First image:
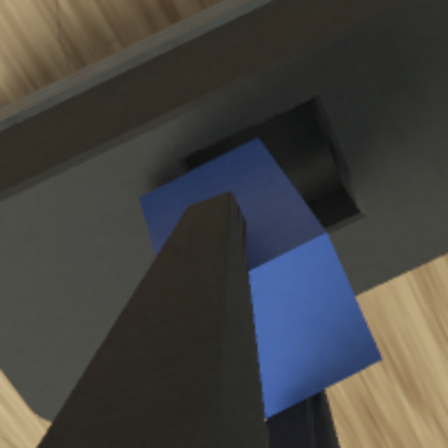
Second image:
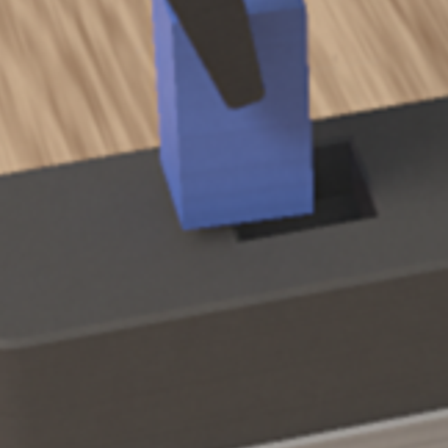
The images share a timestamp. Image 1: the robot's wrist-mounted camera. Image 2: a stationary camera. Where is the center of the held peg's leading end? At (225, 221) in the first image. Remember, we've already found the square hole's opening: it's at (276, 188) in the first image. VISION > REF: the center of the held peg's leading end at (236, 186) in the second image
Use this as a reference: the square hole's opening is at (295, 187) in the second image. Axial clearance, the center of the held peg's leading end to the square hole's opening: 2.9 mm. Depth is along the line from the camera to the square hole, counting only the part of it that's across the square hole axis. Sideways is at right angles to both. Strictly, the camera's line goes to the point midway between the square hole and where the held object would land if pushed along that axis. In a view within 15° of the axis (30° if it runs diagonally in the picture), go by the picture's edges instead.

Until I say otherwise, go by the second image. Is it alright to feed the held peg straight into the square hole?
Not yet. Swing the held peg's tail end 3° left and 3° towards the camera, pivoting on its tip. Shift the held peg 11.8 mm right and 1.9 mm away from the camera. Then slide it straight in.
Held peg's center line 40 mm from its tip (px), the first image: (273, 317)
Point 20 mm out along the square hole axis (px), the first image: (298, 234)
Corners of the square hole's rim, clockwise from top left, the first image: (184, 161), (315, 99), (362, 214), (241, 270)
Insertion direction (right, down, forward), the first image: [-0.19, -0.48, 0.86]
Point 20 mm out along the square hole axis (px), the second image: (288, 104)
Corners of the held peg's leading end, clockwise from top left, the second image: (161, 161), (286, 145), (312, 212), (183, 229)
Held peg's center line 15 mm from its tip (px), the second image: (233, 122)
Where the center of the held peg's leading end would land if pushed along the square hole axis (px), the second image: (237, 198)
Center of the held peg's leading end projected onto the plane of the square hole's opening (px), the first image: (223, 214)
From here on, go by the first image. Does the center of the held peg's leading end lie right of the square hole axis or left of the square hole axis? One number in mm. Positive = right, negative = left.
-11.9
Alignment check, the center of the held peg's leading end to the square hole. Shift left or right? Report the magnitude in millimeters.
Right, 11.9 mm
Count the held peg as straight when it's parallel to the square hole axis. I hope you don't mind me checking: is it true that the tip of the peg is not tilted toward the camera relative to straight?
Yes
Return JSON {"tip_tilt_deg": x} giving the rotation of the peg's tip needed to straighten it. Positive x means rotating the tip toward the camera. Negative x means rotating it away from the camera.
{"tip_tilt_deg": 3}
